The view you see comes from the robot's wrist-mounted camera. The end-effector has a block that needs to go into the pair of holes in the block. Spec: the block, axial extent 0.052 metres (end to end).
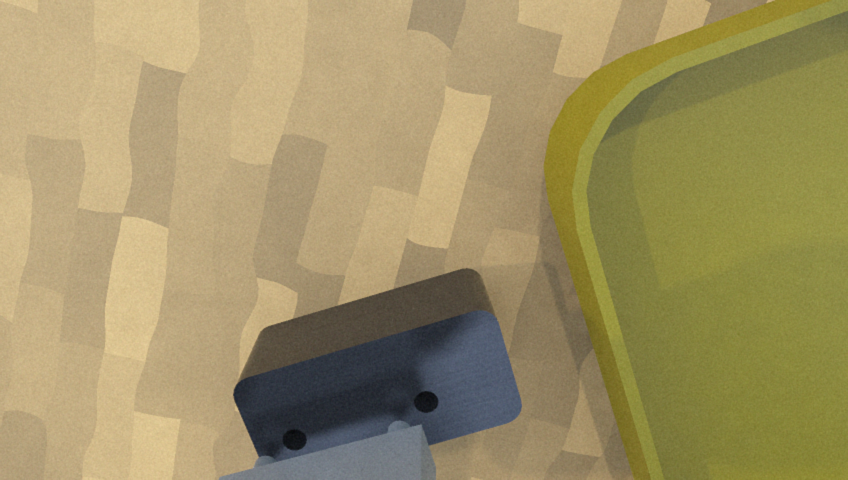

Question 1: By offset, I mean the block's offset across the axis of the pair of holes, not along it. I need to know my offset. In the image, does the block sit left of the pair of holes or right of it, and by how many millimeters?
Left of it, 5 mm

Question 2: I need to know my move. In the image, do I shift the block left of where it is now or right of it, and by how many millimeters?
Right of it, 5 mm

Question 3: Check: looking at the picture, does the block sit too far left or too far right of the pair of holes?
Too far left

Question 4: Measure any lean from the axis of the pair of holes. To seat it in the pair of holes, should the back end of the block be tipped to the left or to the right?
right

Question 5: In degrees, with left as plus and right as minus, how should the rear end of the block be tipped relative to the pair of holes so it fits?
-2°

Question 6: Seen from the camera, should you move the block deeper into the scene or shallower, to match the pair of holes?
Shallower

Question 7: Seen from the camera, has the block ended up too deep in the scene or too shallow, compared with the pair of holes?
Too deep

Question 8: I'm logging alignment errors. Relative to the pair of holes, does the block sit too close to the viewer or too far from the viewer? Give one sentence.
It sits too far from the viewer.
